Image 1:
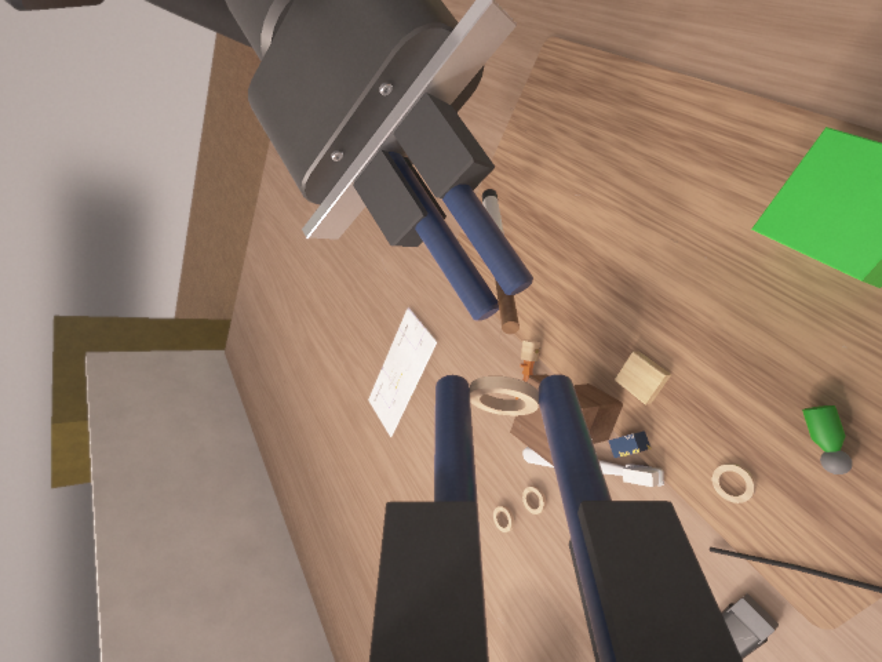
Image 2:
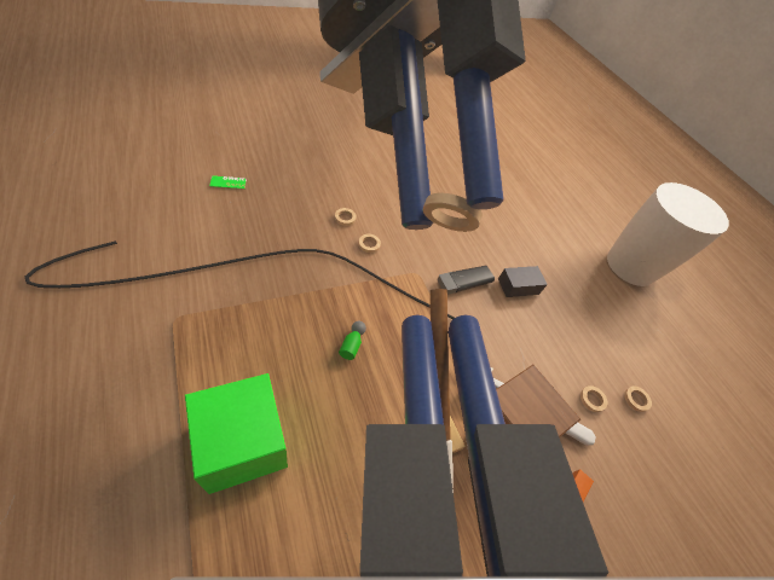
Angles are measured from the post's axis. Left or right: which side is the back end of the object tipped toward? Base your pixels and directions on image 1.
Left
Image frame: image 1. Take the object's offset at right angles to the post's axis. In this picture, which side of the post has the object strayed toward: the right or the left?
It has strayed toward the left.
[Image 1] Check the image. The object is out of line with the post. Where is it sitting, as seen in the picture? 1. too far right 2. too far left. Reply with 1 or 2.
2
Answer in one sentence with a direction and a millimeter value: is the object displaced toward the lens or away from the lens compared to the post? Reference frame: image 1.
It is displaced 1 mm away from the lens.
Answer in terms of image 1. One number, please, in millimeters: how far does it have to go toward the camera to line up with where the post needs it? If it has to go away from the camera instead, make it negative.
+1 mm
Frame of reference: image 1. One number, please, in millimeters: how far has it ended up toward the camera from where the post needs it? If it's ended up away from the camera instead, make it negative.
-1 mm
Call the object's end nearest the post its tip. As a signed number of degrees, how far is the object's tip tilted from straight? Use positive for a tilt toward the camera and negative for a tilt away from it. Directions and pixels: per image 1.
+15°
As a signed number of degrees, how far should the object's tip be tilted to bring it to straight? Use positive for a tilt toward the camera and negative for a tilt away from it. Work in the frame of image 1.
-15°
